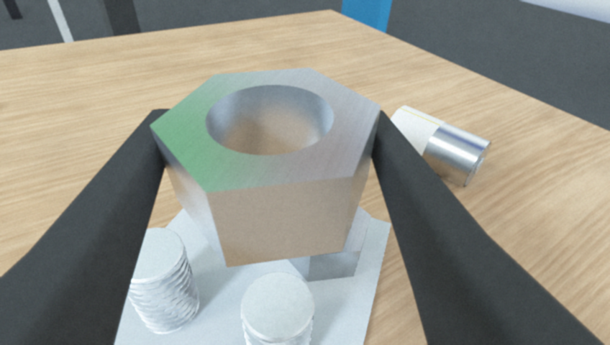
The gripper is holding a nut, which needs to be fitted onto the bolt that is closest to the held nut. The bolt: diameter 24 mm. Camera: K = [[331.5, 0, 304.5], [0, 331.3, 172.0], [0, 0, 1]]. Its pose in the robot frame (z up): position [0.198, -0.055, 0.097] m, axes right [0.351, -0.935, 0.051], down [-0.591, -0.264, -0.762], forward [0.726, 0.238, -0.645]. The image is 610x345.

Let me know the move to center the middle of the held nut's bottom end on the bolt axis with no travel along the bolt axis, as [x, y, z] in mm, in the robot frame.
[-2.9, -1.7, 0.0]

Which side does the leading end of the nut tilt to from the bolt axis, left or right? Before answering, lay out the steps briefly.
Leading end at (276, 189)
20 mm back along its center line: (270, 116)
If it were straight, that would be at (275, 114)
The difference has a component of 5.3 px left
At about 5.18 px/mm, that's 5.3 / 5.18 = 1.0 mm
Its top leans asin(1.0 / 20) = 3° that way, so its leading end points right
Answer: Right

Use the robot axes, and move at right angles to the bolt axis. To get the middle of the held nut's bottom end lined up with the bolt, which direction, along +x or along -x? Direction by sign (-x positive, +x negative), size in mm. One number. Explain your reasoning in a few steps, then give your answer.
Move right ≈ 0.4 mm, along [0.41, -0.91, 0.00]
Move to the far side ≈ -3.4 mm, along [0.91, 0.41, 0.00]
x: 0.4 × 0.41 + -3.4 × 0.91 = -2.9 mm
Answer: +2.9

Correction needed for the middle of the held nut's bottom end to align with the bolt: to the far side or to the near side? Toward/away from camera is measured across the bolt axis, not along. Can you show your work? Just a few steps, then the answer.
Leading end at (276, 189), bolt at (277, 302)
Gap along the axis ≈ 45.5 mm
Pushed straight on, it lands at (276, 292)
Its miss has a component of 9.9 px to the far side
Scale that way ≈ 2.93 px/mm
Offset = 9.9 / 2.93 = 3.4 mm
Answer: Near side

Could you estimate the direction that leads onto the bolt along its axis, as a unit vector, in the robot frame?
[0.00, 0.00, -1.00]

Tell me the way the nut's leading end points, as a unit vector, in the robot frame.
[0.05, -0.03, -1.00]
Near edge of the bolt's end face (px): (278, 337)
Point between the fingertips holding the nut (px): (271, 115)
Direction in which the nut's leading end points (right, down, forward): [0.00, 0.74, 0.67]
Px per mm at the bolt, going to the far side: 3.0
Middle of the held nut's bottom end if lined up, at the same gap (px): (277, 199)
